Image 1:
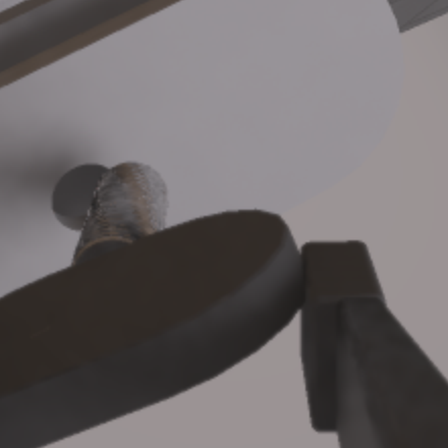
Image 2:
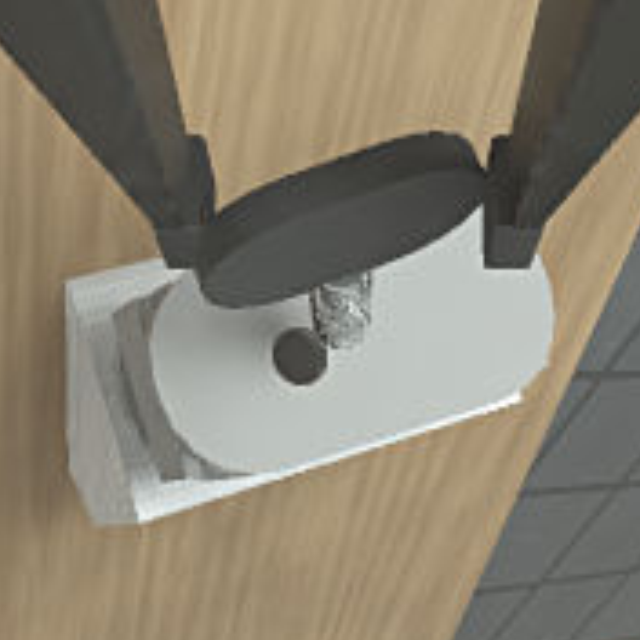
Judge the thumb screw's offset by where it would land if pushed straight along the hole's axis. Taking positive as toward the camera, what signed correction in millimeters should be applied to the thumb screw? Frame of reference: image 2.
+5 mm
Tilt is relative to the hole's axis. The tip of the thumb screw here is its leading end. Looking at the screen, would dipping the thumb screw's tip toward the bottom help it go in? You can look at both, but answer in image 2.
No
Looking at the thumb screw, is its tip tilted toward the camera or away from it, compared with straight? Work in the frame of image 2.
away
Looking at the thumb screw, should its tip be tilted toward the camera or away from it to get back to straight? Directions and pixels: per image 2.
toward
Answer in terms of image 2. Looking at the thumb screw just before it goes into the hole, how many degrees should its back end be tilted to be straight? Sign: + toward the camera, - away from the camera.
-18°
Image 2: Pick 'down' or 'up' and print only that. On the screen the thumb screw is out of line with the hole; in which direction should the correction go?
down
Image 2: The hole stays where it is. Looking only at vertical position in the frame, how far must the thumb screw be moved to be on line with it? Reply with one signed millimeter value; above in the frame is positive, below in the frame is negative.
-3 mm
